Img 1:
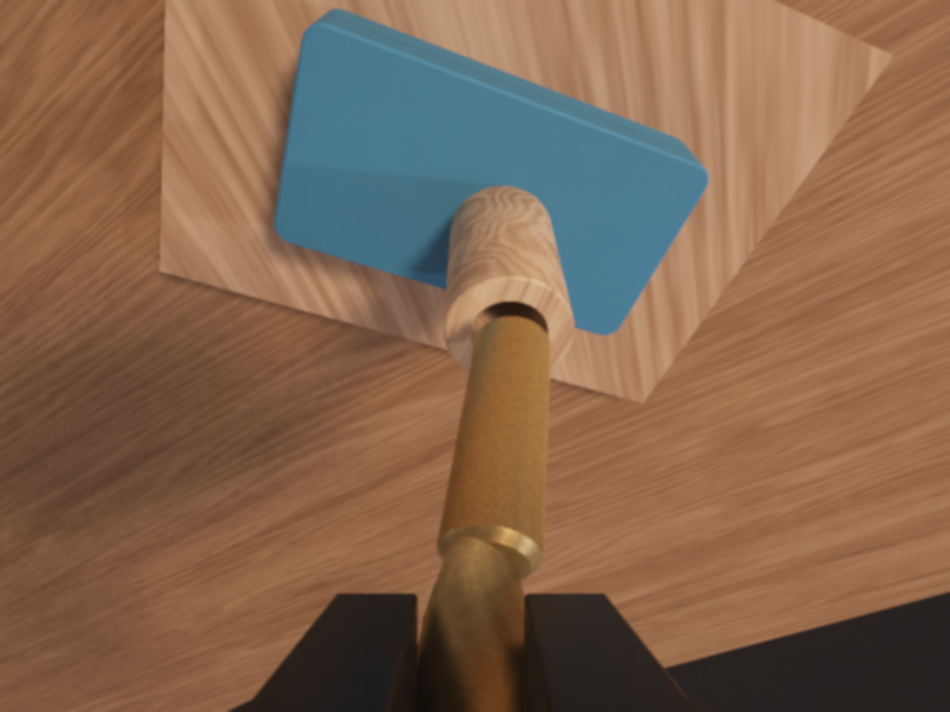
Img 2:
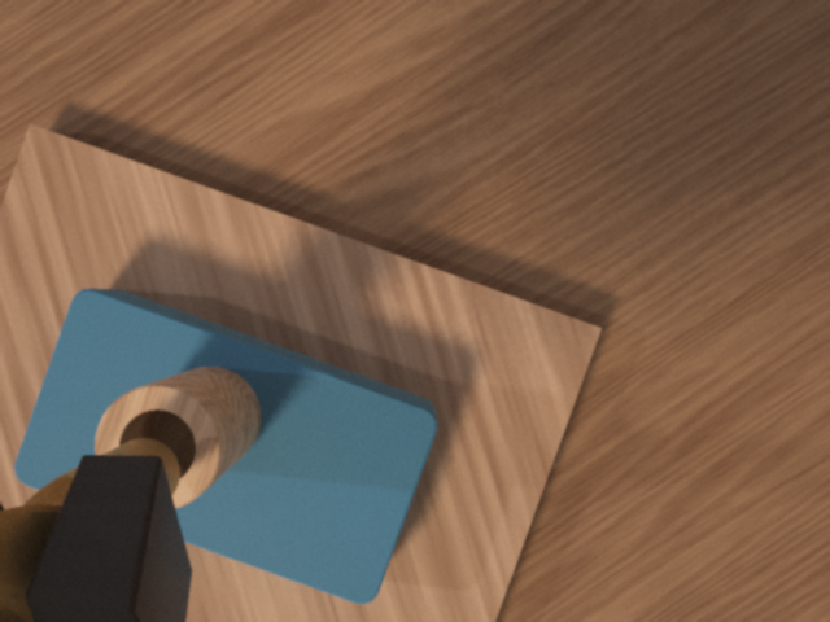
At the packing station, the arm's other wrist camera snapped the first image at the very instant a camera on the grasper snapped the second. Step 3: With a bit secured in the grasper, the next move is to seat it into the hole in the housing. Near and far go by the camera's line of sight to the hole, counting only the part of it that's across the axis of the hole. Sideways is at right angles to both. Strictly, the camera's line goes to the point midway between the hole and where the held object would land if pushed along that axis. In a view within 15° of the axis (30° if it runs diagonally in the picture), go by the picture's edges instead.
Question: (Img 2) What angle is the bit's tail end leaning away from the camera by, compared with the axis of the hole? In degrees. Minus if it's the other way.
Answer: -8
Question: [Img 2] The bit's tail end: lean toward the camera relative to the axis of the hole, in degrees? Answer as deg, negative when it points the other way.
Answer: 8
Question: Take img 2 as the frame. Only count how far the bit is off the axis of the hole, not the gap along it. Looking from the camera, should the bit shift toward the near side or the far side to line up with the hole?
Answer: Near side
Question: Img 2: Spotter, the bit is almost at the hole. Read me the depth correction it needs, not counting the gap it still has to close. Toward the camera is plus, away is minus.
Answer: +2 mm
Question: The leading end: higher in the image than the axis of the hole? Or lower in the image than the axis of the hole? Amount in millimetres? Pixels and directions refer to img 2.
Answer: 3 mm lower
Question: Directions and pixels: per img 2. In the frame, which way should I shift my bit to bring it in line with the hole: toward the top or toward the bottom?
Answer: top
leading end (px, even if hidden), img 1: (513,341)
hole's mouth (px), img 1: (509,334)
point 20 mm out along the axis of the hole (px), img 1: (515,409)
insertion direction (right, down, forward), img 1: [0.00, -0.62, 0.78]
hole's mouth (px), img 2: (157,448)
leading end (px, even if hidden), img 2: (144,473)
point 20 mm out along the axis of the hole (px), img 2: (119,469)
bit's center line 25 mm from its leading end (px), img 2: (111,497)
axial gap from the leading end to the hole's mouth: 7 mm
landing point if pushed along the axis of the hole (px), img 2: (156,465)
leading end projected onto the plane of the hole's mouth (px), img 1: (511,319)
